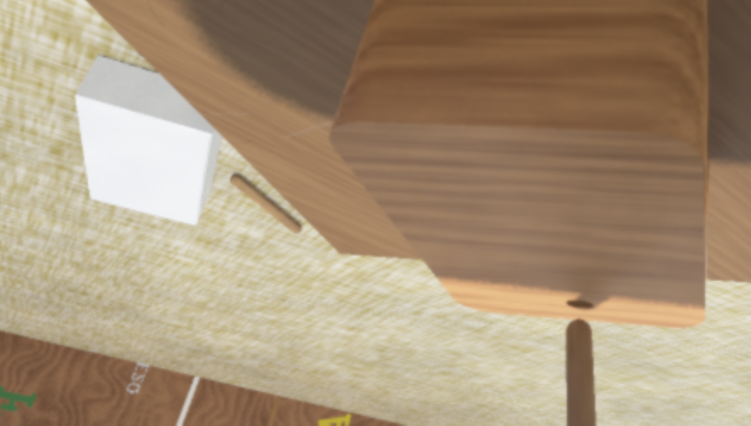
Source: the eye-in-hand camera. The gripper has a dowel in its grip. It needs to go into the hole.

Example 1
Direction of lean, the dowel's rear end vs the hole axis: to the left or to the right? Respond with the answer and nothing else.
right
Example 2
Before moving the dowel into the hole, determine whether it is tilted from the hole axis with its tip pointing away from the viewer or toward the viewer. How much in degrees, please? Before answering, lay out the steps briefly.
If it were straight, the dowel would be seen about 75° from end-on
It's seen about 50° from end-on
Its rear end leans 75 - 50 = 25° toward the viewer, so its tip points away from the viewer
So: 25 degrees away
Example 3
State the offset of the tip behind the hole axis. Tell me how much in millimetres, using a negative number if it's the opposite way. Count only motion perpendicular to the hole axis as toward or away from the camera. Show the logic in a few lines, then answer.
Tip at (578, 322), hole at (579, 304)
Gap along the axis ≈ 2.4 mm
Pushed straight in, it lands at (580, 306)
Its miss has a component of 1.8 px away from the viewer
Scale that way ≈ 1.95 px/mm
Offset = 1.8 / 1.95 = 0.9 mm
So: 0.9
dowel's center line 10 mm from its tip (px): (580, 380)
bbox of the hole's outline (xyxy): [565, 299, 593, 308]
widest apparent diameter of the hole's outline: 28 px
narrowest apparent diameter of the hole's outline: 8 px
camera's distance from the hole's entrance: 12.8 cm
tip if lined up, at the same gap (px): (577, 320)
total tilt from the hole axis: 26 degrees
